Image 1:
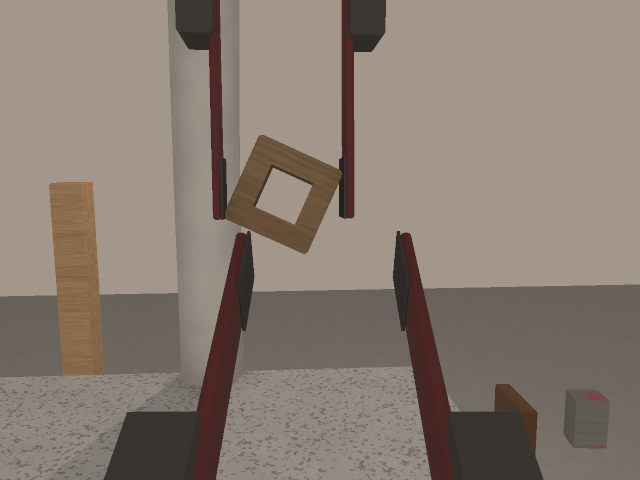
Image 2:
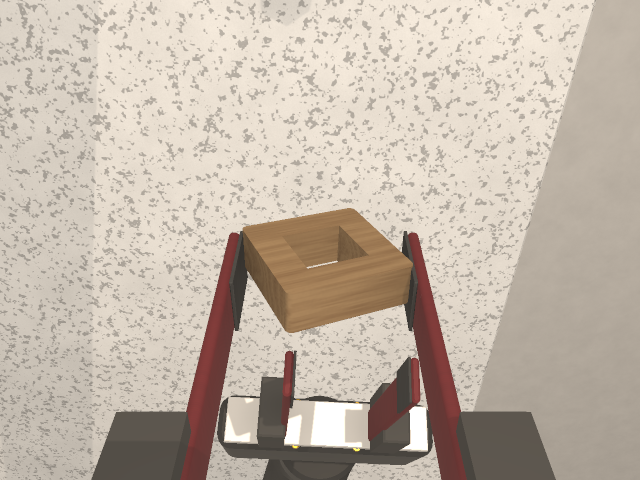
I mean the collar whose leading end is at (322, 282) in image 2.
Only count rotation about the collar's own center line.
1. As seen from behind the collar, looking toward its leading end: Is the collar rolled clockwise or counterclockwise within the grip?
counterclockwise

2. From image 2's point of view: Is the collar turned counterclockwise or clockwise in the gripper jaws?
counterclockwise

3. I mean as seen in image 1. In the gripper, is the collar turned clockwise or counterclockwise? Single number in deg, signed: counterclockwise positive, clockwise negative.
-24.9

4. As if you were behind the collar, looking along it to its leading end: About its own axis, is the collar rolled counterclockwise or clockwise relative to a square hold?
counterclockwise
